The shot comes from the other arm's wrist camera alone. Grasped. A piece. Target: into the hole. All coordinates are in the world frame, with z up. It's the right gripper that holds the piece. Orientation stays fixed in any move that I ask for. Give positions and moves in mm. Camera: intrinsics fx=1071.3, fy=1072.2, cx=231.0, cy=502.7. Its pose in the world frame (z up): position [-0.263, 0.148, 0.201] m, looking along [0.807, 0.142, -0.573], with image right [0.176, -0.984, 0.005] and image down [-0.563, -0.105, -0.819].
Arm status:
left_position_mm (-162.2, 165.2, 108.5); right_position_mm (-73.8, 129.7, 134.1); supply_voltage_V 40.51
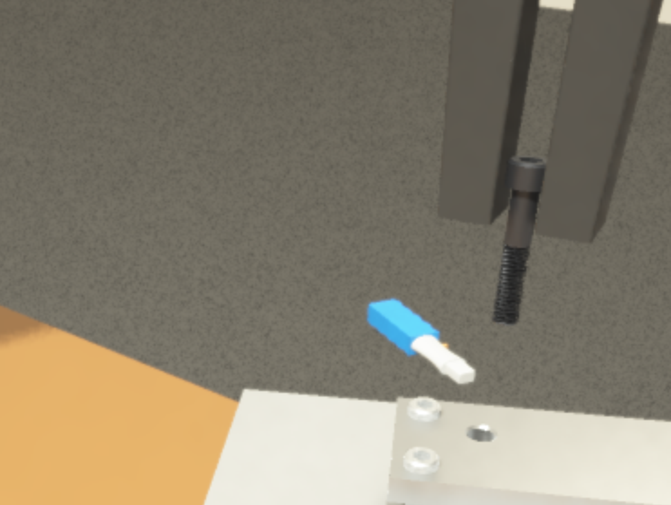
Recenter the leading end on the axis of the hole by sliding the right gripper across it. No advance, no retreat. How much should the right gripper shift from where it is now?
(-4.9, 1.4, 0.0)
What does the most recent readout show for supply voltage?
40.51 V
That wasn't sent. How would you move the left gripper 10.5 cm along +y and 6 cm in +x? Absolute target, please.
(-102.2, 270.2, 108.5)
